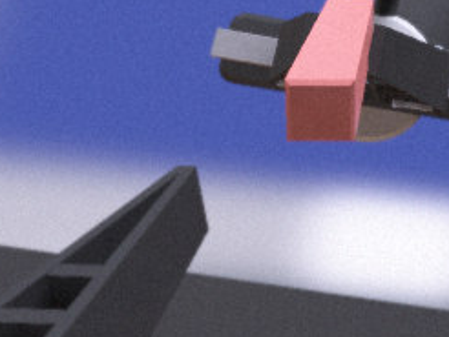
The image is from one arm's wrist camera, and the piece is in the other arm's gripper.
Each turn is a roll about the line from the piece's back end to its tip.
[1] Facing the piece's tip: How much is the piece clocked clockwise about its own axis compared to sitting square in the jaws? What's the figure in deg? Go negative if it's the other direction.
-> -9
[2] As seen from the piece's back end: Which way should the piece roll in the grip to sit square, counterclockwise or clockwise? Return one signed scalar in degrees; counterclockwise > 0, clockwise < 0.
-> +9
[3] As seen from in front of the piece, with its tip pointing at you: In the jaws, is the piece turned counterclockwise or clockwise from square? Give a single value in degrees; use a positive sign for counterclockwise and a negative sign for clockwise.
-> +9
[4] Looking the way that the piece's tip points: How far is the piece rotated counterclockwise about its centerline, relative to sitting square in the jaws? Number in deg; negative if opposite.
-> -9
